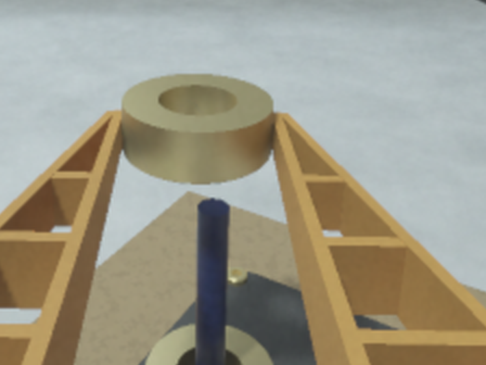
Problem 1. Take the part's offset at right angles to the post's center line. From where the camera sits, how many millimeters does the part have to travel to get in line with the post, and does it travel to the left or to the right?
3 mm, to the right
